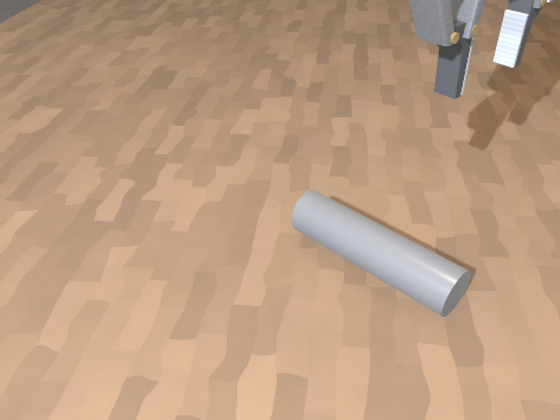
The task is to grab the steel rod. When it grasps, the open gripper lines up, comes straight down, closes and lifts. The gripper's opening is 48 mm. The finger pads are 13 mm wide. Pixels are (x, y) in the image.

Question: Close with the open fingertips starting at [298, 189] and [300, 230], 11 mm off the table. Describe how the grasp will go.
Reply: A finger hits the steel rod on the way in.
